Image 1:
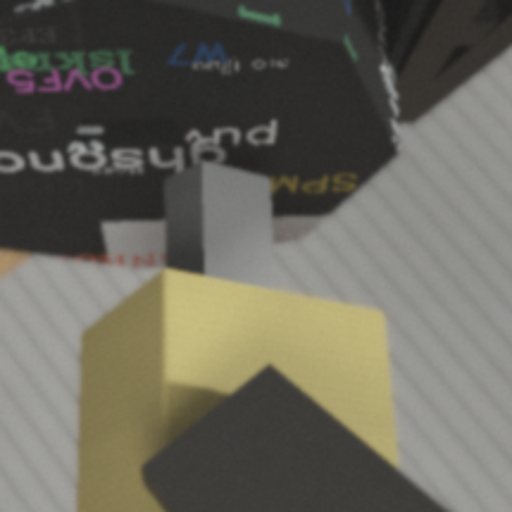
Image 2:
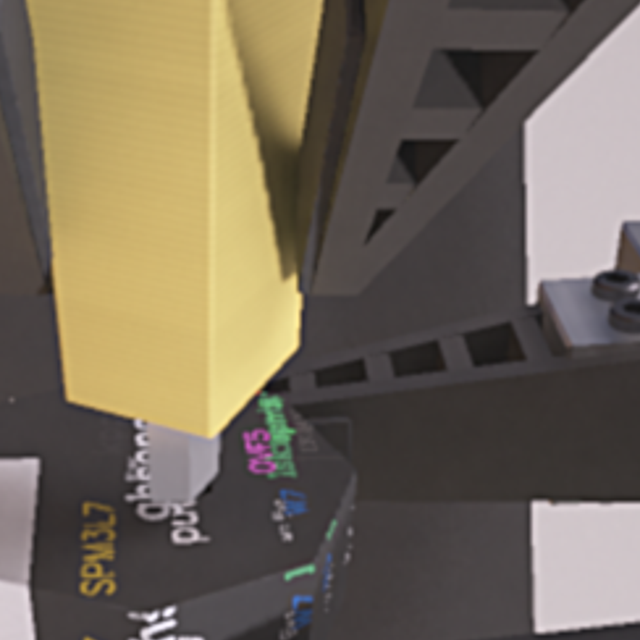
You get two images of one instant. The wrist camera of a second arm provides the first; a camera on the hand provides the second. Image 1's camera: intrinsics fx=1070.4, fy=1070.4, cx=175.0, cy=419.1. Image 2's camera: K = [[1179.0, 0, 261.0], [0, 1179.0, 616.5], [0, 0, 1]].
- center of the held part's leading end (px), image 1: [224, 178]
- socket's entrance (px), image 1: [128, 134]
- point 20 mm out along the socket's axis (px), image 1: [130, 392]
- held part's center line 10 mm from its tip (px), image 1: [228, 305]
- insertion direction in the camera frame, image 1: [-0.02, -0.96, 0.27]
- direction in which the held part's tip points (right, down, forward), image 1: [-0.02, -0.96, 0.27]
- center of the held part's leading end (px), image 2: [187, 483]
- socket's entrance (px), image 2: [188, 474]
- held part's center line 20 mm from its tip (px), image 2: [185, 273]
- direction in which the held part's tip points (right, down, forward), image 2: [-0.03, 0.76, 0.65]
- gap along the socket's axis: 3.7 mm
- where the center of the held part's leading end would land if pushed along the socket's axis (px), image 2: [188, 516]
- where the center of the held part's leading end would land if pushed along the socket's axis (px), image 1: [223, 134]

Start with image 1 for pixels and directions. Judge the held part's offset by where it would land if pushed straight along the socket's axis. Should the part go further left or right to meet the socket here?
left

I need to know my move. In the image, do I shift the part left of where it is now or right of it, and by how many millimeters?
Left of it, 7.1 mm

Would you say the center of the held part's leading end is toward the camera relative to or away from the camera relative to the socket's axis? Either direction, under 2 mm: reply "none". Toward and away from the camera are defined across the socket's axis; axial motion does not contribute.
none

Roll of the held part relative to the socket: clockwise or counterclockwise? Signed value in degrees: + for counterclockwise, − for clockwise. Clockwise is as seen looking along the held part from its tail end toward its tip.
-30

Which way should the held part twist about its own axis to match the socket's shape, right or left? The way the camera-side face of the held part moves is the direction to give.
left

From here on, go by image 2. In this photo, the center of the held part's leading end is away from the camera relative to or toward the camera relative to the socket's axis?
toward

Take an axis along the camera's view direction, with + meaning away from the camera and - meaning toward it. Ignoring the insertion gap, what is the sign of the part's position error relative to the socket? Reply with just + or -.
-
